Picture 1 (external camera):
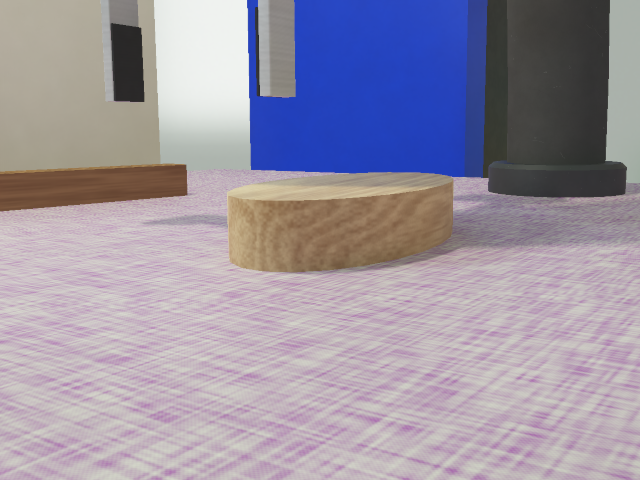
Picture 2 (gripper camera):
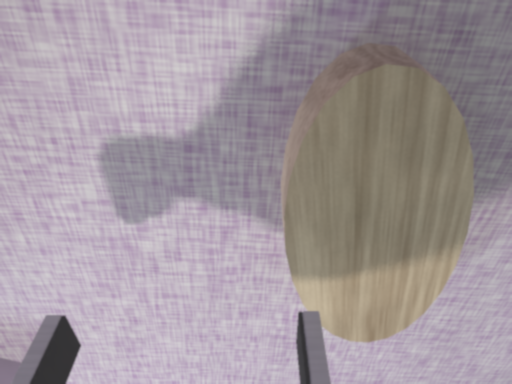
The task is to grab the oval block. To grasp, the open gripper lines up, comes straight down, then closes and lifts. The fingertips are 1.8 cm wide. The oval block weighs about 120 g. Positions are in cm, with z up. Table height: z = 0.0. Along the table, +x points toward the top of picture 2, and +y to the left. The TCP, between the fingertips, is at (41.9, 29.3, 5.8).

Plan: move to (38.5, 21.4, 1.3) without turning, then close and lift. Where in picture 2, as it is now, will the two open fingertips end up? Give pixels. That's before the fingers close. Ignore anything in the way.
(283, 290) and (441, 287)

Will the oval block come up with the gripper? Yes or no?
Yes

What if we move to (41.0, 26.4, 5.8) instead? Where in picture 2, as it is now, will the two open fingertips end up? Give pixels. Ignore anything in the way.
(159, 345) and (373, 341)

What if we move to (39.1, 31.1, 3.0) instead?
(74, 312) and (247, 310)
